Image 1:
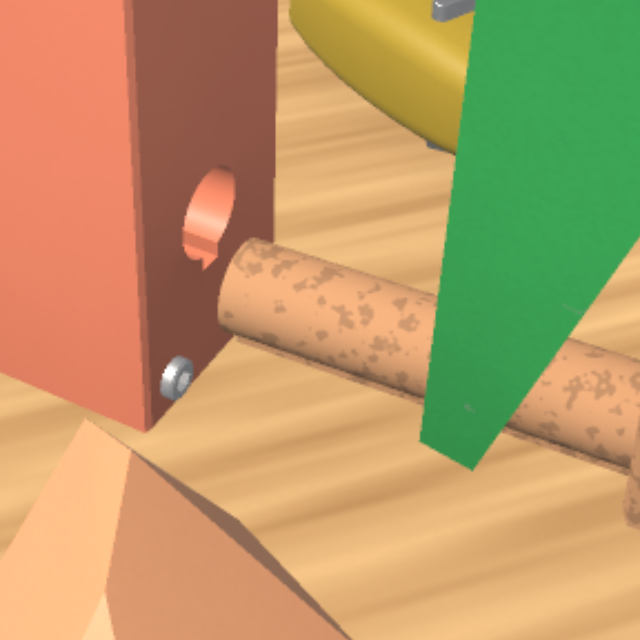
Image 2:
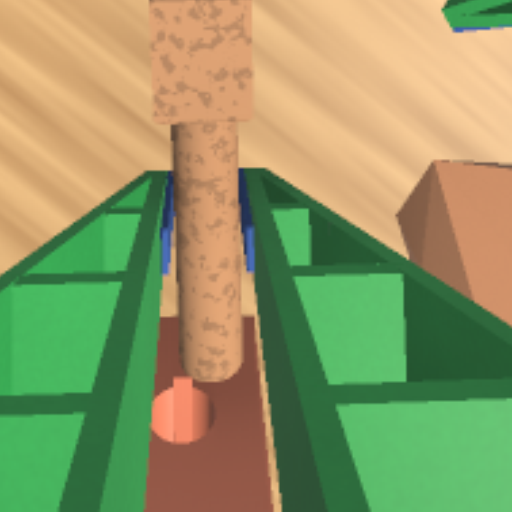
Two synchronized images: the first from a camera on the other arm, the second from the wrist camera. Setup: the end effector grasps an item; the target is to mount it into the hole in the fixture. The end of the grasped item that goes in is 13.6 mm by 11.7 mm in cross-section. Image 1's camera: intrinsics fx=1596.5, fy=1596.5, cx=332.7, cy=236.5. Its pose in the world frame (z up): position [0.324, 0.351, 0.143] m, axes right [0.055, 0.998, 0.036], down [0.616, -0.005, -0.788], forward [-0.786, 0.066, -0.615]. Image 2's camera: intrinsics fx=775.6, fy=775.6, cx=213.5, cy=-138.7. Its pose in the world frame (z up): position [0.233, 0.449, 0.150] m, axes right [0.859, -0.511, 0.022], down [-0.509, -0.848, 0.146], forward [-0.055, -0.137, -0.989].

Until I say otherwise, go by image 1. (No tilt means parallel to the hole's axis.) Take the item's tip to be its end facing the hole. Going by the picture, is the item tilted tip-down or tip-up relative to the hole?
tip-down
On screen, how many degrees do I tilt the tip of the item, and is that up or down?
2°, up
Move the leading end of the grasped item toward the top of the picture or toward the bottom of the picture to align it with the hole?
Up
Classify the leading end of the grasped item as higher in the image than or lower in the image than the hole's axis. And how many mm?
Lower, 6.8 mm
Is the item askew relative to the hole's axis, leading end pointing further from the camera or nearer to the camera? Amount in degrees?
0 degrees
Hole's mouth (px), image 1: (209, 212)
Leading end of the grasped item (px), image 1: (241, 285)
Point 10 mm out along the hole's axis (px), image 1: (281, 238)
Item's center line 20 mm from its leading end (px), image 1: (395, 335)
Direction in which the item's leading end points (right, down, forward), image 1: [-0.90, -0.28, 0.34]
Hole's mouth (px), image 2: (182, 413)
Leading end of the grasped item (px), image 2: (211, 356)
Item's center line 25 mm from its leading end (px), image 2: (207, 234)
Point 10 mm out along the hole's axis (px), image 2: (181, 364)
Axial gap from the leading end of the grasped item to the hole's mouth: 7.7 mm
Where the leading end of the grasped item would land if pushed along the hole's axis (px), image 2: (211, 393)
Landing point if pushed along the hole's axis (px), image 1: (186, 264)
